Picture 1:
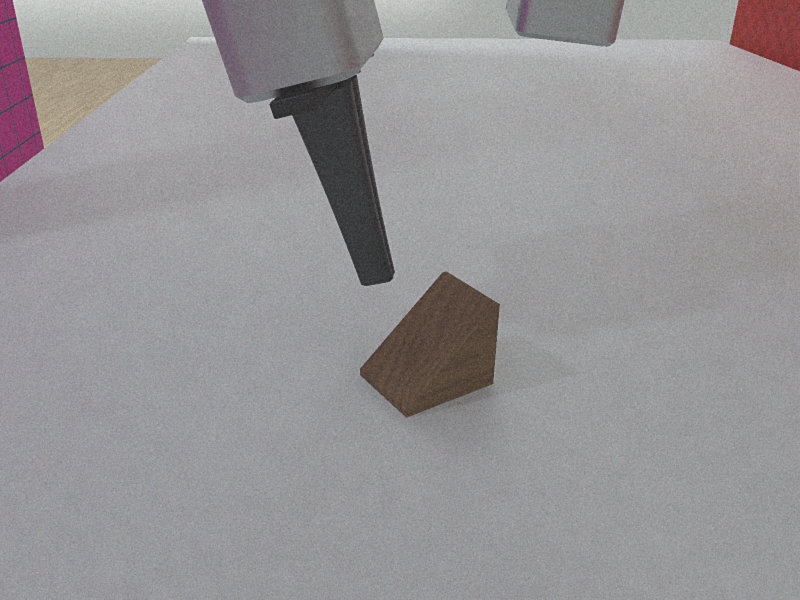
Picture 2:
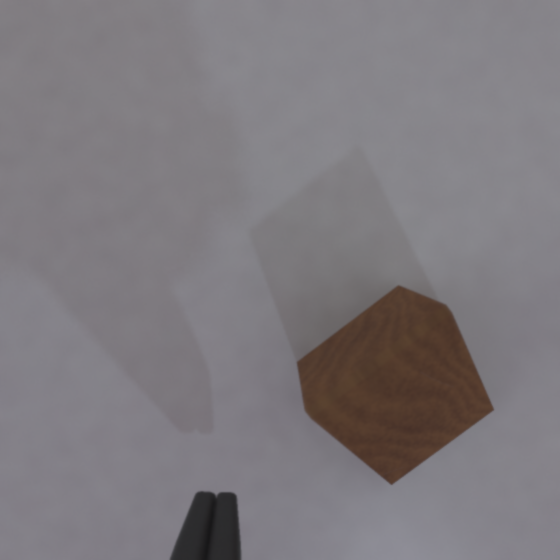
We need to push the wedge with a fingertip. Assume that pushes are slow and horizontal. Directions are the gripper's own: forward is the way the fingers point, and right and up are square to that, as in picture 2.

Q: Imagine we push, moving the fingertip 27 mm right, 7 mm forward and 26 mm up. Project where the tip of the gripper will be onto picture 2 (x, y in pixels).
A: (337, 402)

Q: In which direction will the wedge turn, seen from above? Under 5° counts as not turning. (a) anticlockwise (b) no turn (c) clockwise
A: c
